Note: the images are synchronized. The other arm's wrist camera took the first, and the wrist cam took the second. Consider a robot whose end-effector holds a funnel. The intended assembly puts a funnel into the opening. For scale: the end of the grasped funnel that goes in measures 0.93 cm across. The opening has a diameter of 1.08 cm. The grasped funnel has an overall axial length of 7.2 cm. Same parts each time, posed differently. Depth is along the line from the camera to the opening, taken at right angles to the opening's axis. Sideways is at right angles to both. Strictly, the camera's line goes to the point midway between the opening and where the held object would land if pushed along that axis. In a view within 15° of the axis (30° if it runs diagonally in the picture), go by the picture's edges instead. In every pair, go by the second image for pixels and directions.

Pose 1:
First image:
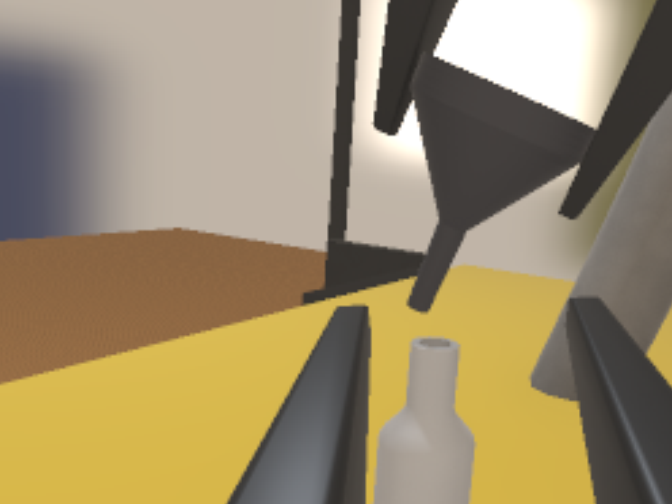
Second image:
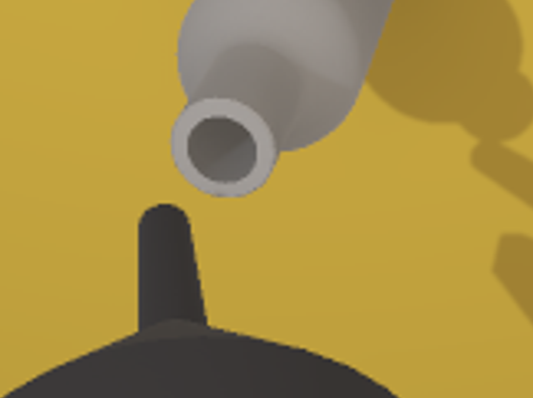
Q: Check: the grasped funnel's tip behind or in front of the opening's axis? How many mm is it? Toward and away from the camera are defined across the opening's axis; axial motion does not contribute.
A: 8.3 mm behind
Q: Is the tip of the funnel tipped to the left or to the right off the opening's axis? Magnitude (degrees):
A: 17.6° left
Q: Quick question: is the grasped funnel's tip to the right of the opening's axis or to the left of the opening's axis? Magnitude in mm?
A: 2.1 mm left
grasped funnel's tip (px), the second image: [164, 226]
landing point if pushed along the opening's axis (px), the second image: [186, 185]

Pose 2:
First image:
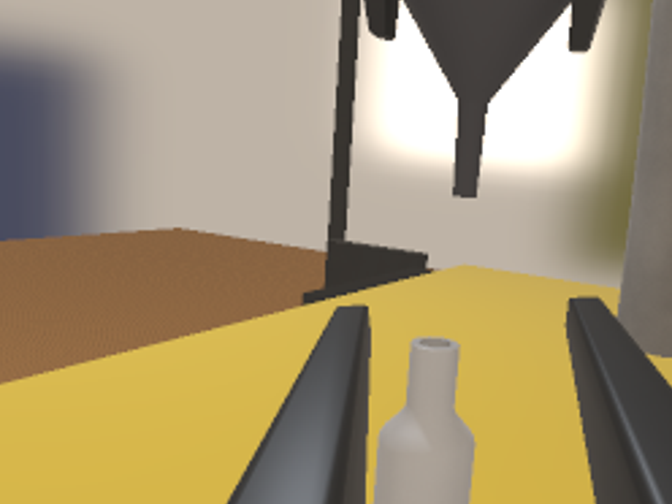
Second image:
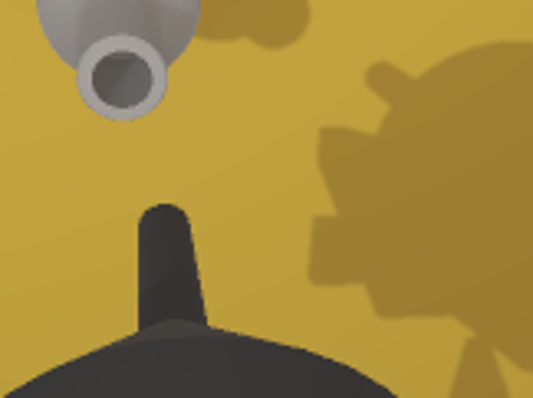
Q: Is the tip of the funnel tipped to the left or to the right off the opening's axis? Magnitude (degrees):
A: 0.0°
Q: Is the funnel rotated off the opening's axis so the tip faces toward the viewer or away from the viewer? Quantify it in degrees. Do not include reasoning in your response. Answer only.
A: 0.0°
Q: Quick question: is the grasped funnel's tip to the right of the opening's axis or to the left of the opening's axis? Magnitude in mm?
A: 5.2 mm right
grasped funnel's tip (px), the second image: [164, 226]
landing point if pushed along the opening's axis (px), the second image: [151, 78]

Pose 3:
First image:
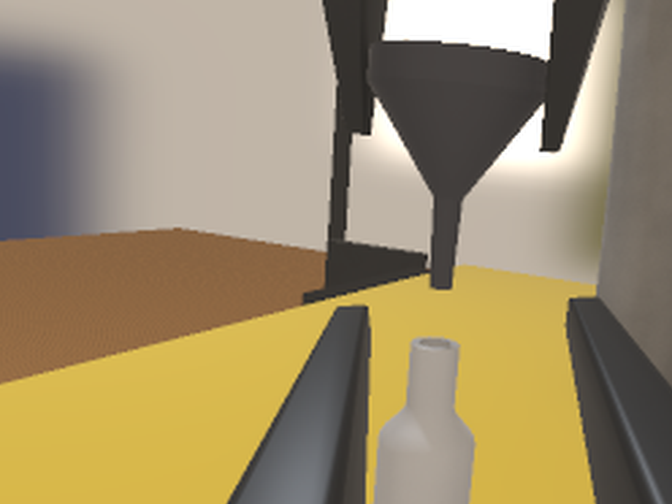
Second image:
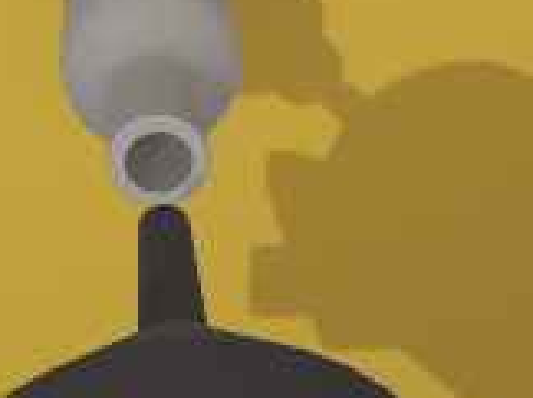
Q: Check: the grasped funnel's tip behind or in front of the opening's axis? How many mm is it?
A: 0.0 mm
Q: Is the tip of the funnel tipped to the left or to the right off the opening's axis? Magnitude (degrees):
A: 0.0°
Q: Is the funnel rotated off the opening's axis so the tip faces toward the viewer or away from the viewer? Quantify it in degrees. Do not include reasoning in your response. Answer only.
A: 0.0°
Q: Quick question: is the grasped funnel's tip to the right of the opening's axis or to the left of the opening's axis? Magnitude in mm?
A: 0.0 mm
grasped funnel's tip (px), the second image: [164, 226]
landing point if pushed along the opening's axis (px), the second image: [158, 162]

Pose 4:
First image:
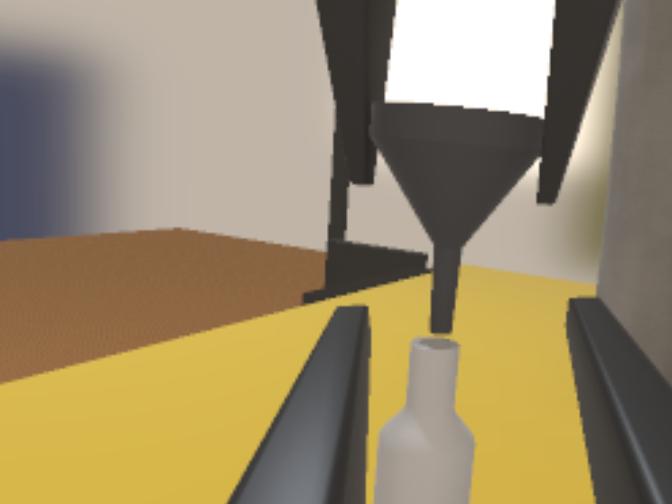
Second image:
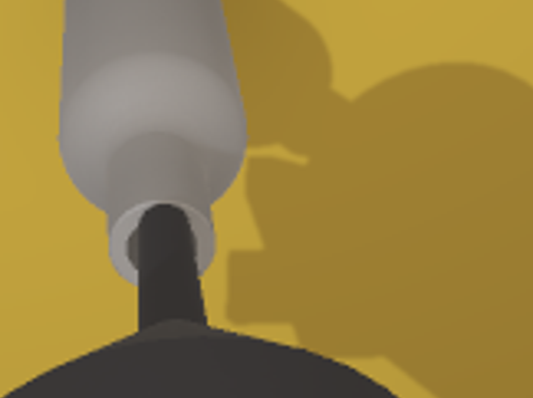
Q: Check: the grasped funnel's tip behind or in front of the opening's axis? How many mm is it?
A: 5.4 mm in front
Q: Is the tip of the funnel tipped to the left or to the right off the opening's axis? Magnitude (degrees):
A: 0.0°
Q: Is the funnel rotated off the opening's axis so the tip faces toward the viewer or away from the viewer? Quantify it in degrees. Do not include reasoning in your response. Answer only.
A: 0.0°
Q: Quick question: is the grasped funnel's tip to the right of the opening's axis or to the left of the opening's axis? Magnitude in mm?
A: 0.6 mm right
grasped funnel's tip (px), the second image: [164, 226]
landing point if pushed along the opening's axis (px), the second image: [163, 217]

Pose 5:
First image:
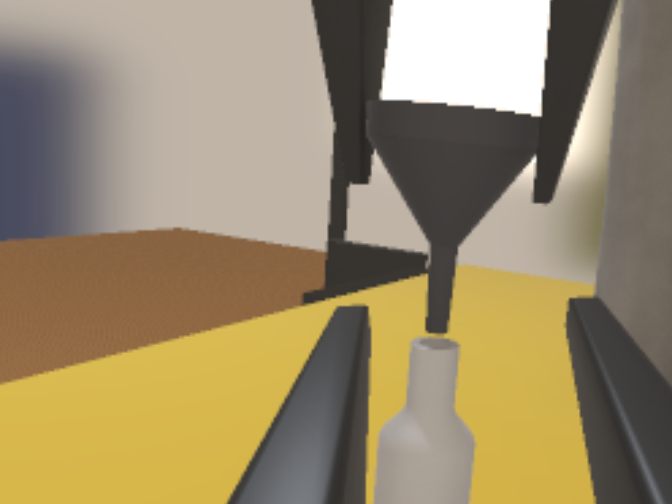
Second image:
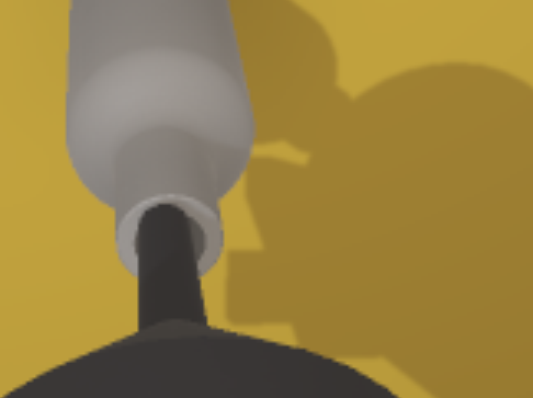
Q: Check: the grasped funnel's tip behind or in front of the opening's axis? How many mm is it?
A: 4.8 mm in front
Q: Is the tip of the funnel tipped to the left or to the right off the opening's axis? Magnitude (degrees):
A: 0.0°
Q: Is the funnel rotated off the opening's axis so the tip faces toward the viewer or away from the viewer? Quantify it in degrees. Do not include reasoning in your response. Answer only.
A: 0.0°
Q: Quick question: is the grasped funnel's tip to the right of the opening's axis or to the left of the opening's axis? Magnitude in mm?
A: 0.6 mm left
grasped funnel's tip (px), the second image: [164, 226]
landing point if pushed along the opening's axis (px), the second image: [163, 216]
